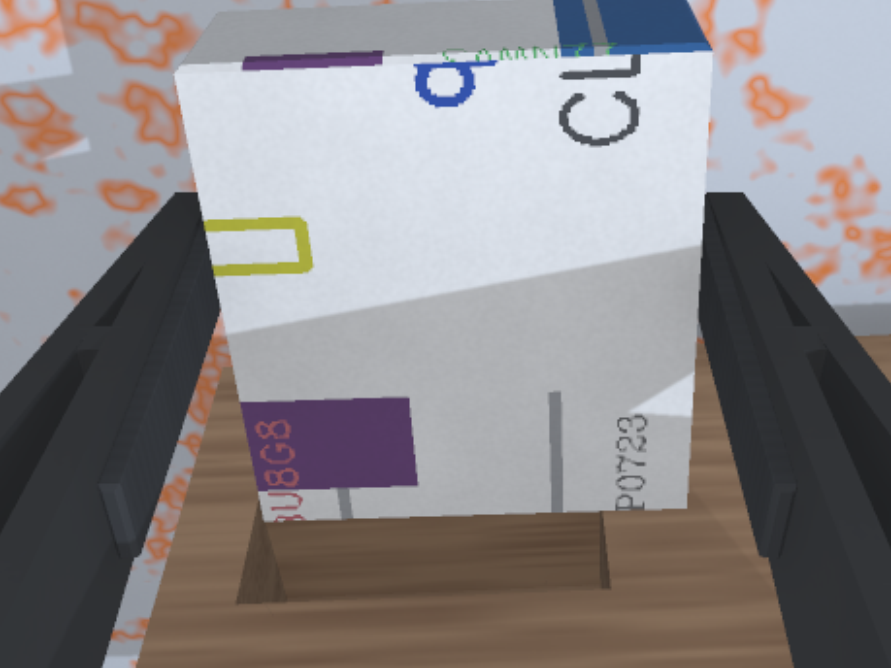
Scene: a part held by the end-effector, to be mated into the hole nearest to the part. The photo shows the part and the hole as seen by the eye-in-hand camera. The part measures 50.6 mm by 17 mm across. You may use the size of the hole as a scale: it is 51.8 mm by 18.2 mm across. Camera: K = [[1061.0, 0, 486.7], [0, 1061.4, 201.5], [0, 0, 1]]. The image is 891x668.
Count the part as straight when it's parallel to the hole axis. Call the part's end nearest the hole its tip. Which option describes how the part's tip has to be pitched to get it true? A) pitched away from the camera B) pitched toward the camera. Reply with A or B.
A

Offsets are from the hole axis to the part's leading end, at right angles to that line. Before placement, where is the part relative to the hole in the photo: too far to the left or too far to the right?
It's too far to the right.

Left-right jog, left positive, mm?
8.0 mm

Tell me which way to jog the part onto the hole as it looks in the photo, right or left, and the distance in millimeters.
Left, 8.0 millimeters

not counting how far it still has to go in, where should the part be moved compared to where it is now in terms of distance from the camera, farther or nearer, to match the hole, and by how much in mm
farther, 7.7 mm

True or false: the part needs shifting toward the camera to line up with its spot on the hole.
False

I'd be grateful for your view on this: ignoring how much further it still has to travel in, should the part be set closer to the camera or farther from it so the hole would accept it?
farther

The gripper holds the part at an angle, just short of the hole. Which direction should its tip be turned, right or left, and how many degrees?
Right, 2 degrees

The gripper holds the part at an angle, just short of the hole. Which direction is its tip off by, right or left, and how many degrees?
Left, 2 degrees
